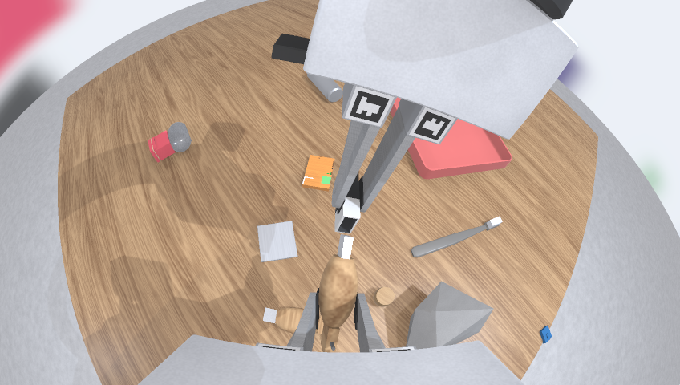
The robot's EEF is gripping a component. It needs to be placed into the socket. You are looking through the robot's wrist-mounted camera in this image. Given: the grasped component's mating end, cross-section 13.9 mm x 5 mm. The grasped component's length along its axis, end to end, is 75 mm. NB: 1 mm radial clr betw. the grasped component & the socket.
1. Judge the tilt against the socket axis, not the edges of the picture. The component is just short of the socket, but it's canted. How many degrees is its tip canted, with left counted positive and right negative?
-9°
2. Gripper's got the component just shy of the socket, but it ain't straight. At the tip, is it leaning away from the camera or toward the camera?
Toward
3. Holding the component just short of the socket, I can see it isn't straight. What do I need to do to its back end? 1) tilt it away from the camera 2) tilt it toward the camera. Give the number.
2
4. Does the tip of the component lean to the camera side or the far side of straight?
It leans to the camera side, by 32°.
